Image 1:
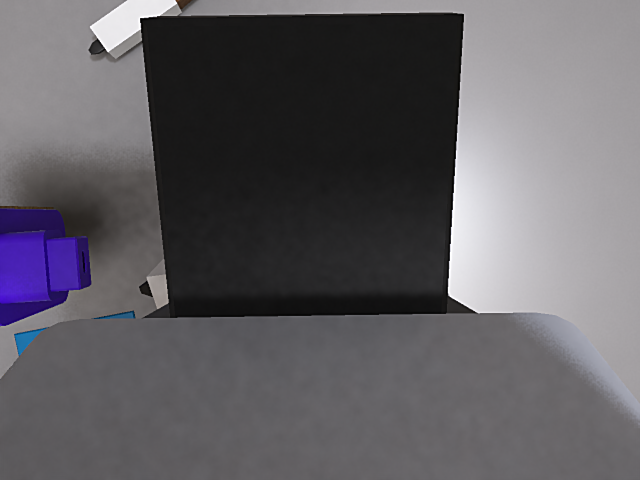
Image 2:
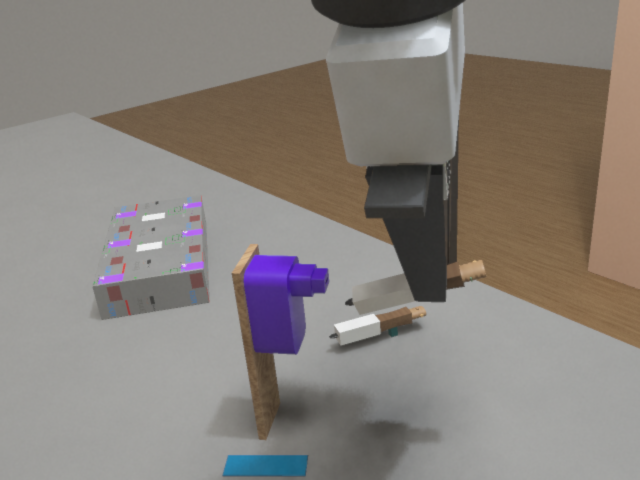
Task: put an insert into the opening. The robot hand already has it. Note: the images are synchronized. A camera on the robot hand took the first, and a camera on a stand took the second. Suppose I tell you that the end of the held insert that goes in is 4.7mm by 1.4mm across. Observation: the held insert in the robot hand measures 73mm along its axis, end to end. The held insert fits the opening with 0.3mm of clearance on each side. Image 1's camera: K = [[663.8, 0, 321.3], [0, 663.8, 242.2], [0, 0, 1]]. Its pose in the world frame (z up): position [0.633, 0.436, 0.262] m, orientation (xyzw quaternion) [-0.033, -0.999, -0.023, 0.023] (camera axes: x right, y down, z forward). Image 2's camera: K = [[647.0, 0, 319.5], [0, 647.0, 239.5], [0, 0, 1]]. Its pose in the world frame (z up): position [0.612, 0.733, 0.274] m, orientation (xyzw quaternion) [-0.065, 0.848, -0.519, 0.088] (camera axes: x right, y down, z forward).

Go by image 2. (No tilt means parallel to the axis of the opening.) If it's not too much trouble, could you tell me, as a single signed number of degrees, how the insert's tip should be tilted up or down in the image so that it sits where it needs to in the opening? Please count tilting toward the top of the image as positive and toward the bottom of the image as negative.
+16°

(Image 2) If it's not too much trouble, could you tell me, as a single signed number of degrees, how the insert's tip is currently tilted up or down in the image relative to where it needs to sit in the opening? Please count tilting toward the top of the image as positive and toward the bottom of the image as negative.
-16°

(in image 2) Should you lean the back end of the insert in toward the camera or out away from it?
away

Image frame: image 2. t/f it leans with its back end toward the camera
true

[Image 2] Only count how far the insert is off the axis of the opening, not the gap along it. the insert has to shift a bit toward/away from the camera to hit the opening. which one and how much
away, 3 mm

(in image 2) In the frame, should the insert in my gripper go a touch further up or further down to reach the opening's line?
up

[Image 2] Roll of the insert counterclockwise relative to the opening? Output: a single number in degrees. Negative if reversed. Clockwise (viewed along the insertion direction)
19

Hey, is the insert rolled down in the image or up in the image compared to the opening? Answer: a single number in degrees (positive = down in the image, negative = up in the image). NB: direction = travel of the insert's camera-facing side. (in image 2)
19
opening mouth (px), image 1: [84, 262]
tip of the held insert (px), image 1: [140, 289]
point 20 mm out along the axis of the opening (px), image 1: [168, 256]
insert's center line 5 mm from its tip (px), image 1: [158, 287]
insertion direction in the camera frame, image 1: [-1.00, 0.07, -0.04]
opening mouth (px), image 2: [326, 280]
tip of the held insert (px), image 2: [345, 303]
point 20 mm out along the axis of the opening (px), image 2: [364, 282]
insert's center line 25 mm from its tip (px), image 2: [391, 291]
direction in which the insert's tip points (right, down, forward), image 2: [-0.93, 0.26, 0.25]
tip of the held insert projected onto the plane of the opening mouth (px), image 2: [324, 302]
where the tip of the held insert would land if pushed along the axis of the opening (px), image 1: [97, 292]
